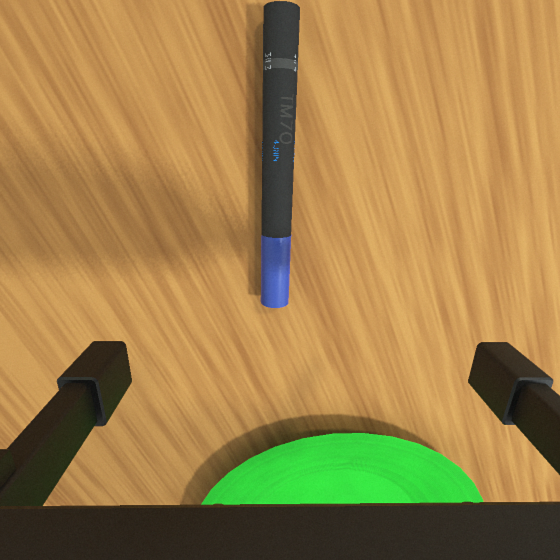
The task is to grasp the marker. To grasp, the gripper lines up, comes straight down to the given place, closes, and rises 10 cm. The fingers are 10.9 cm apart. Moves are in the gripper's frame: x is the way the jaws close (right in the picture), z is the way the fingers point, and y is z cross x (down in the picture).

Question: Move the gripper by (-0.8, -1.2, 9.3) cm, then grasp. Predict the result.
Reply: It's held firmly, and lifts cleanly.
